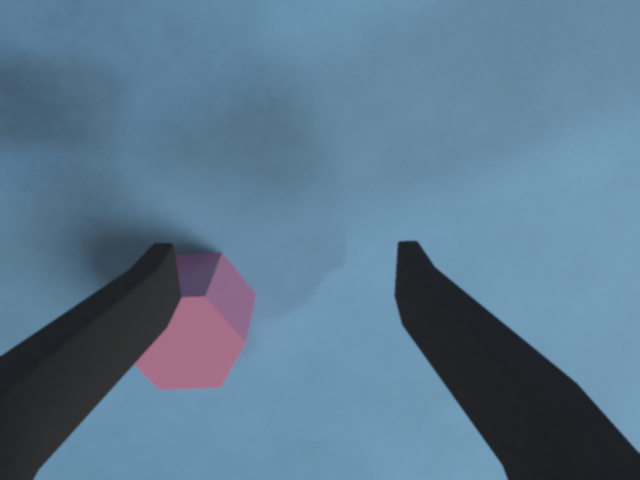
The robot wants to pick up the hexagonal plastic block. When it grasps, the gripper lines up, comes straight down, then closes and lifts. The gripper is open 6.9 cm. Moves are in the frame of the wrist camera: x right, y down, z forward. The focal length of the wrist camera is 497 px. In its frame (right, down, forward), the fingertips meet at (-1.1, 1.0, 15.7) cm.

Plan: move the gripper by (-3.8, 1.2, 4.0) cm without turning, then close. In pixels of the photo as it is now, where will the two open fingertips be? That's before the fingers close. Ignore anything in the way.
(110, 296) and (284, 295)

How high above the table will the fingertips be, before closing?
0.8 cm

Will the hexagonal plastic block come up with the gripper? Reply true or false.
true

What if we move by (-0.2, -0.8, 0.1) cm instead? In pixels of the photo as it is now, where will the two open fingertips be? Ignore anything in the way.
(172, 246) and (388, 244)

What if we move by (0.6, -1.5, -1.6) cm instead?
(182, 221) and (425, 219)
